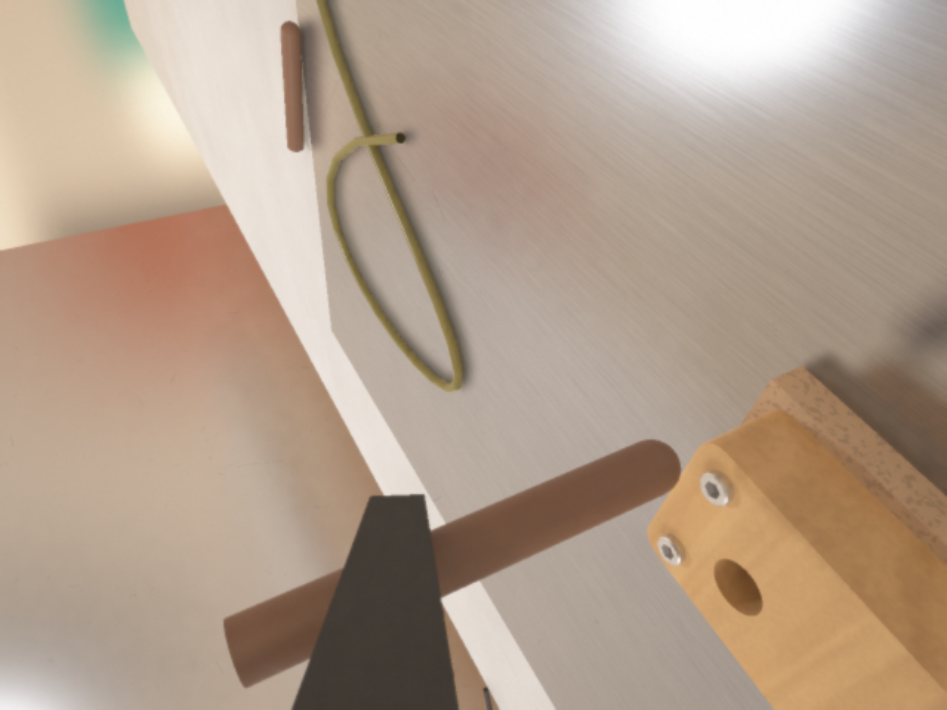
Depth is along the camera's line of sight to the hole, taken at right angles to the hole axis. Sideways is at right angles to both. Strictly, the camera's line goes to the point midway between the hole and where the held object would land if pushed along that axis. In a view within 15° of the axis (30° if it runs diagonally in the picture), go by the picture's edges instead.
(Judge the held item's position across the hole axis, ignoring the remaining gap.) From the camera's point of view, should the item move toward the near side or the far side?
Toward the far side.
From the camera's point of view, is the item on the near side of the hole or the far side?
The near side.
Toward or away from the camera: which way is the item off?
Toward the camera
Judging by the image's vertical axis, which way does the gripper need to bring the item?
Down
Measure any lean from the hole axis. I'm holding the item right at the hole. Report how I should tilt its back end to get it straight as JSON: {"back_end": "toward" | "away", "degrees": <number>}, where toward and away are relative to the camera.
{"back_end": "toward", "degrees": 5}
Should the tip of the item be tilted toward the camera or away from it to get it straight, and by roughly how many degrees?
Away from the camera, 5°
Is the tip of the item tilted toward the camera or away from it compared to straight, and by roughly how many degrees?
Toward the camera, 5°
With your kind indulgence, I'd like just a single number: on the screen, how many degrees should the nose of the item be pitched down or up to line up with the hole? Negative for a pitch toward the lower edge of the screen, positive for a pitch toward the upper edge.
+2°
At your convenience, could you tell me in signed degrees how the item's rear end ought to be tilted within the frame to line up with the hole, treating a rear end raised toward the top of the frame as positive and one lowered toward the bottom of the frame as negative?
-2°
